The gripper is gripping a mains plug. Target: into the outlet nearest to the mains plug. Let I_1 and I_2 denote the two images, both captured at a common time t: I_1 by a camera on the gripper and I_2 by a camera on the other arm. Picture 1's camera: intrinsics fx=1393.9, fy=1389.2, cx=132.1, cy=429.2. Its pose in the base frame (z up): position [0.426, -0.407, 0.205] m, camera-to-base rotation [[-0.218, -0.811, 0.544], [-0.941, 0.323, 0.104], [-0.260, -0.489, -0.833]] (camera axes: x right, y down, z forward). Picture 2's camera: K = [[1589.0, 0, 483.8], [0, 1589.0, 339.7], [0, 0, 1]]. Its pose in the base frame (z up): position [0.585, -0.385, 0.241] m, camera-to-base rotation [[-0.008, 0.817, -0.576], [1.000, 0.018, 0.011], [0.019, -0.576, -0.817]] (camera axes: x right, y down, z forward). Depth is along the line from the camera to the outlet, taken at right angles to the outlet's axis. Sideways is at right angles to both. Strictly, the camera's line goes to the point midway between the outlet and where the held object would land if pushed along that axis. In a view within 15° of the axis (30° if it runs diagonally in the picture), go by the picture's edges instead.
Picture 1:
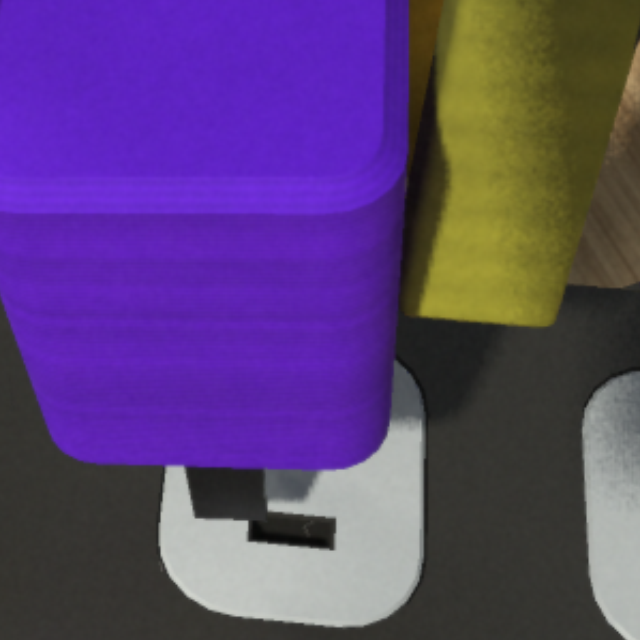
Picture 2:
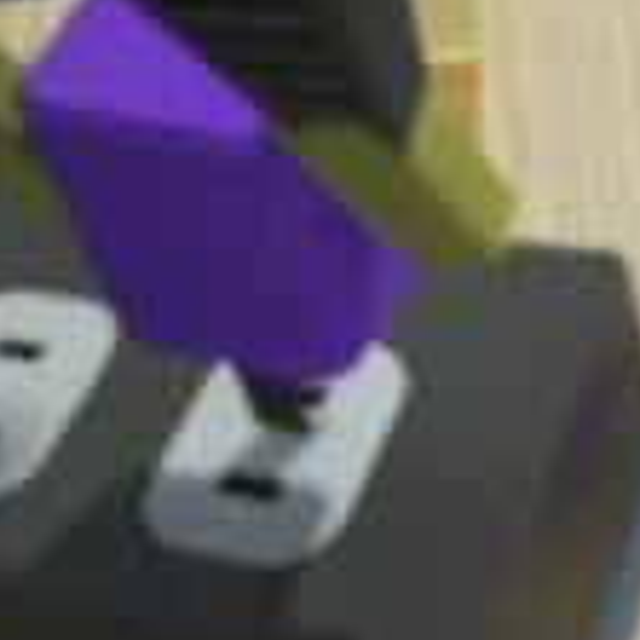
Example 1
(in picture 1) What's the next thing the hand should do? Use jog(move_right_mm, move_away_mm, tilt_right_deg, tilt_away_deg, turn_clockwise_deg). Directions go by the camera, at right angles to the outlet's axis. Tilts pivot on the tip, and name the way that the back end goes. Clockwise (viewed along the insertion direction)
jog(5.7, 3.6, 8, 0, 0)
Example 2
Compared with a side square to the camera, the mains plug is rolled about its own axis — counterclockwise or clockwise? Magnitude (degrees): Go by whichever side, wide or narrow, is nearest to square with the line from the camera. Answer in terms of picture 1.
Clockwise, 10°
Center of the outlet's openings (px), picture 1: [295, 469]
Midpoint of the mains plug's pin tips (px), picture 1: [236, 450]
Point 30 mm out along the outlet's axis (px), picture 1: [337, 291]
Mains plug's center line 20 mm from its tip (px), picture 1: [220, 325]
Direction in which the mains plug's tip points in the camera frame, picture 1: [0.13, 0.50, 0.86]
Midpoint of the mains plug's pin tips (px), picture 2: [308, 381]
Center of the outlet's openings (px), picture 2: [273, 439]
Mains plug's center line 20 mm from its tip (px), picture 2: [267, 261]
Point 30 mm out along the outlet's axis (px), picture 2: [172, 259]
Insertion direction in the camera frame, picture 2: [0.23, 0.63, 0.74]
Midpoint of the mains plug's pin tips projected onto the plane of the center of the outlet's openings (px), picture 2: [331, 426]
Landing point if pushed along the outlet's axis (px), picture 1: [230, 490]
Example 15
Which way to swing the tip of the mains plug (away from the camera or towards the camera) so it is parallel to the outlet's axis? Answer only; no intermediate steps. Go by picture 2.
Towards
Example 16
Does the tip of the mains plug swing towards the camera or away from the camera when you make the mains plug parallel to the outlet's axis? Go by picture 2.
Towards
